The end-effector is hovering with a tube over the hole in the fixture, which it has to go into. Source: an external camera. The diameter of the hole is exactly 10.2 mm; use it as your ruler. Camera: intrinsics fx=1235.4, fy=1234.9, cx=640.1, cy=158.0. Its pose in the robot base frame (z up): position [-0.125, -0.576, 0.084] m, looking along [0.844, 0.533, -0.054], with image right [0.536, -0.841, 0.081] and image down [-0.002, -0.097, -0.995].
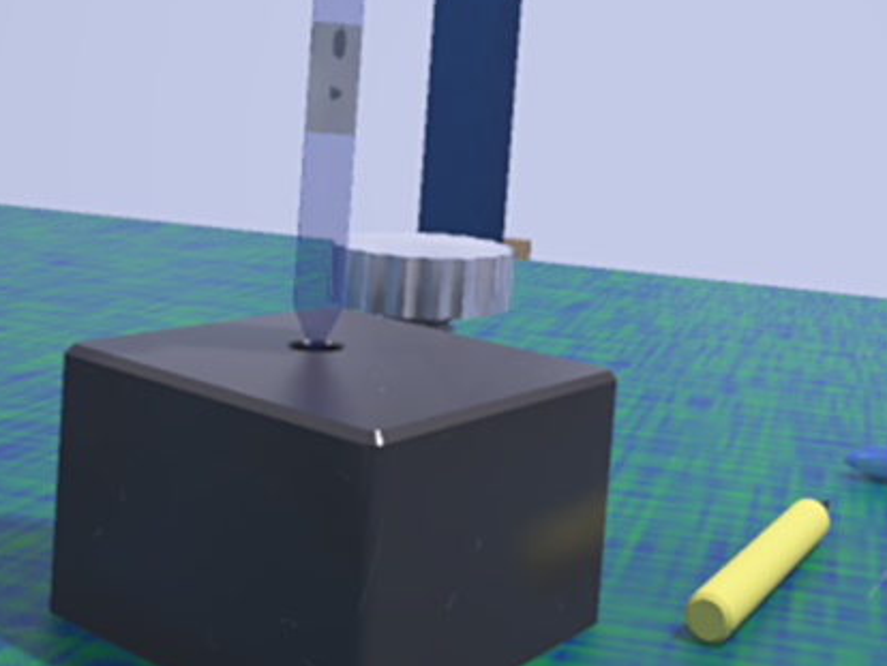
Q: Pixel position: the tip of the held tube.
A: [315, 347]
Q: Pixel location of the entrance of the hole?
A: [316, 345]
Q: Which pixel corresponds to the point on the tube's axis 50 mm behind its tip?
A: [333, 88]
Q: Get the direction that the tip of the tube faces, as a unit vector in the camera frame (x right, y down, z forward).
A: [-0.08, 1.00, 0.05]
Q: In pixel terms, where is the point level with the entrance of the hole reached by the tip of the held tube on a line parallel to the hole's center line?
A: [315, 348]
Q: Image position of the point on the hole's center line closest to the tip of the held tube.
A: [316, 345]
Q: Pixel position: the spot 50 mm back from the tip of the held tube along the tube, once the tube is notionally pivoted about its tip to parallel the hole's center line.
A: [333, 88]
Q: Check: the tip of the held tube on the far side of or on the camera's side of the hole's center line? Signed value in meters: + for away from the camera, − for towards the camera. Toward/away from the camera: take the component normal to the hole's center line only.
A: -0.0022
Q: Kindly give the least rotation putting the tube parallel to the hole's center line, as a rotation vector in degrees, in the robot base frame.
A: [0, 0, 0]
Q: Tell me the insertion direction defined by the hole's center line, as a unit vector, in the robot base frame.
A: [0.00, 0.00, -1.00]
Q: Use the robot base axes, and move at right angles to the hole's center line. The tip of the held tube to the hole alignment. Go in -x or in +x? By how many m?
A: +x, 0.0016 m
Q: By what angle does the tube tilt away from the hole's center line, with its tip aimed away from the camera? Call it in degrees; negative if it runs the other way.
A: 0
